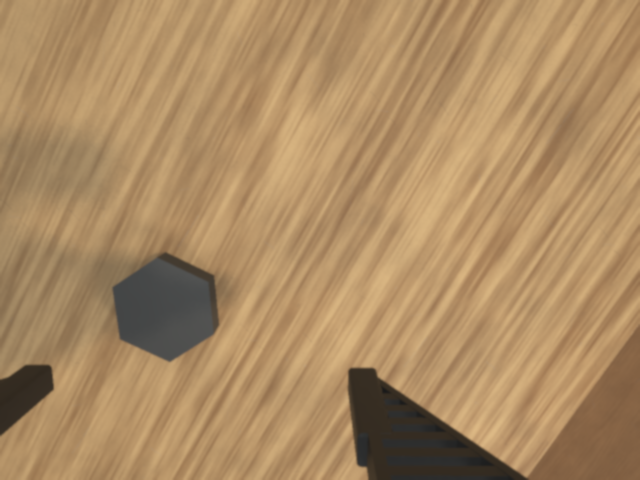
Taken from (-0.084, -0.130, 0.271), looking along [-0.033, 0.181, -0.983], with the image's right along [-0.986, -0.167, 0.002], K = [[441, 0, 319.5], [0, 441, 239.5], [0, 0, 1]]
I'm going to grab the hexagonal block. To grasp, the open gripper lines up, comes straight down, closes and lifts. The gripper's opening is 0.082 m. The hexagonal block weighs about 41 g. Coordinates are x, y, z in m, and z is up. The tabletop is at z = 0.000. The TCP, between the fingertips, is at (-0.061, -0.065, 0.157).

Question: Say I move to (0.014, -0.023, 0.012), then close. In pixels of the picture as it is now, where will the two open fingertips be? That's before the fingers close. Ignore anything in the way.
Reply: (66, 303) and (199, 305)

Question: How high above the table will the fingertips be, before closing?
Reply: 0.012 m

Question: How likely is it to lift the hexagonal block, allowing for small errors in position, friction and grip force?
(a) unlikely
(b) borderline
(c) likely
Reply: a
